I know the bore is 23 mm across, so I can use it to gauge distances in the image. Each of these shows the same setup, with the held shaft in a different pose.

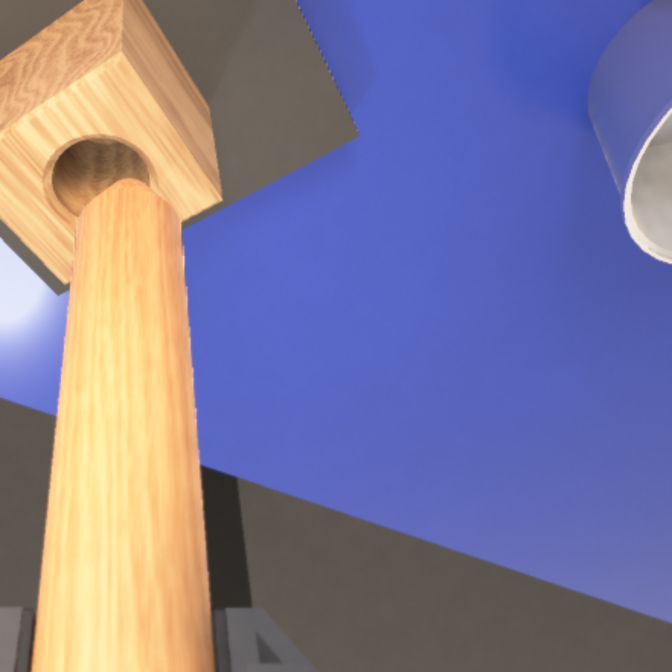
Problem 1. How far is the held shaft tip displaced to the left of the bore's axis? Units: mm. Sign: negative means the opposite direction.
-6.7
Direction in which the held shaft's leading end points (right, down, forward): [-0.01, -0.72, 0.70]
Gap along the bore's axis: 4.4 mm

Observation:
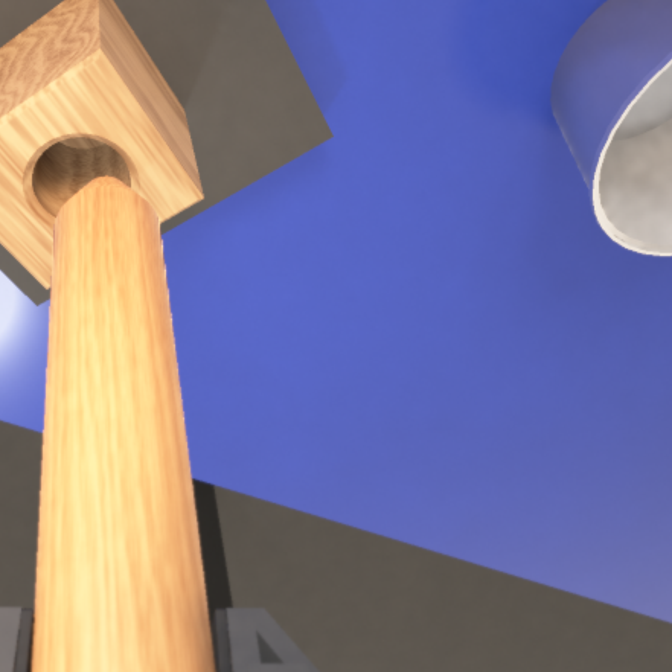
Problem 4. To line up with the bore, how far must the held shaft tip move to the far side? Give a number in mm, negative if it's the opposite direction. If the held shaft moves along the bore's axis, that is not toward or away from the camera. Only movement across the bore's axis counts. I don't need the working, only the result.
0.2
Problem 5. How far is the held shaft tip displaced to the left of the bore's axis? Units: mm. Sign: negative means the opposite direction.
-5.5
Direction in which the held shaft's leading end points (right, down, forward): [-0.06, -0.72, 0.69]
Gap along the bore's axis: 4.0 mm
